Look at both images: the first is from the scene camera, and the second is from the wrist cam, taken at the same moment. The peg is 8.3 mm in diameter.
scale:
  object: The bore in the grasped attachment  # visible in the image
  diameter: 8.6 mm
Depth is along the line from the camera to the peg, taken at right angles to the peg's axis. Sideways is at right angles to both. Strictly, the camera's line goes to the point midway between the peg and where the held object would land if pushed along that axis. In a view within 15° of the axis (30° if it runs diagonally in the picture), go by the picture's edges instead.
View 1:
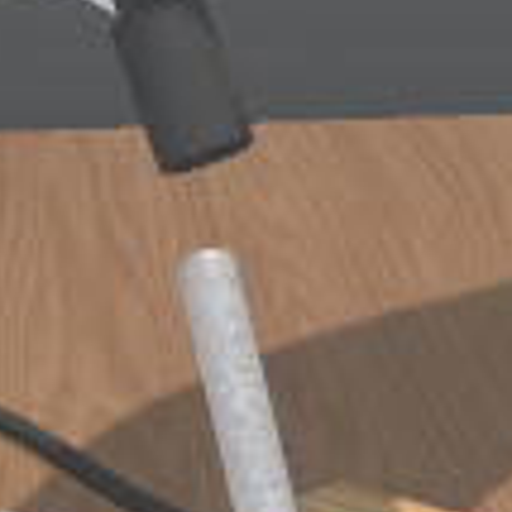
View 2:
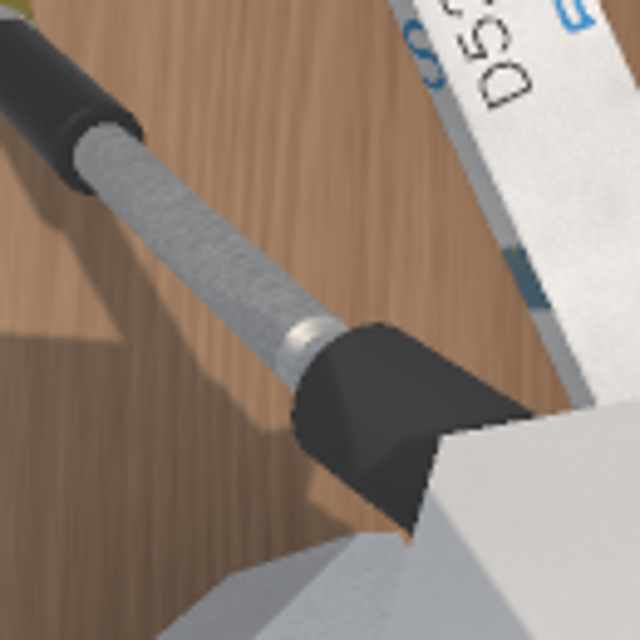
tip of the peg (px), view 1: (203, 253)
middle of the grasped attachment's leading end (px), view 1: (207, 157)
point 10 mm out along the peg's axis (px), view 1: (186, 184)
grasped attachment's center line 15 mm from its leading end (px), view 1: (171, 55)
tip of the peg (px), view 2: (321, 360)
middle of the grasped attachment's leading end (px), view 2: (356, 394)
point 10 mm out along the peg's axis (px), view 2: (372, 406)
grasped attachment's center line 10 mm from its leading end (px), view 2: (425, 442)
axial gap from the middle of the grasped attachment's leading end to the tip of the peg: 12.4 mm
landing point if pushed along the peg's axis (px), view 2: (294, 336)
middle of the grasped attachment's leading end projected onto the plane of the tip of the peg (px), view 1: (228, 245)
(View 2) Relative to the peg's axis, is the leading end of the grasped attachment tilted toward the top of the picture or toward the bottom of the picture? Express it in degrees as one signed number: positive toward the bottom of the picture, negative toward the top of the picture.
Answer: +5
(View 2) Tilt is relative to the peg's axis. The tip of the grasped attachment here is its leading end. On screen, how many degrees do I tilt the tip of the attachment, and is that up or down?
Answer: 5°, up
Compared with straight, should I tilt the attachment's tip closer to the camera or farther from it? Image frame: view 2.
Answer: Farther from the camera.
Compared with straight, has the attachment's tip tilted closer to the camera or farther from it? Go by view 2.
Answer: Closer to the camera.
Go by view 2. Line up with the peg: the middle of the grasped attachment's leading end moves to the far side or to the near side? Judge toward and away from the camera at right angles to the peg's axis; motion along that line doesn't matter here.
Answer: far side
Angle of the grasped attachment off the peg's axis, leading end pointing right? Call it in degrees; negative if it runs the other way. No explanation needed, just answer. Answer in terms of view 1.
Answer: +6
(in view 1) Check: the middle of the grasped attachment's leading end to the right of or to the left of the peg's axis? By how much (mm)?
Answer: 3.7 mm right
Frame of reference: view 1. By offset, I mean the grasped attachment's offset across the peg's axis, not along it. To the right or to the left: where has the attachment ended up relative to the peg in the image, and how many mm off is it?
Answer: To the right, 3.7 mm
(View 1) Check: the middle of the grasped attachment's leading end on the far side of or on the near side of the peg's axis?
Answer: near side
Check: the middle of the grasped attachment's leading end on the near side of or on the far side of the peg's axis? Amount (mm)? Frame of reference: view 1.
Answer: 2.2 mm to the near side
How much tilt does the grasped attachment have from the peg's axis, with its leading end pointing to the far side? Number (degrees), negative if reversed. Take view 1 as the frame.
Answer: +2
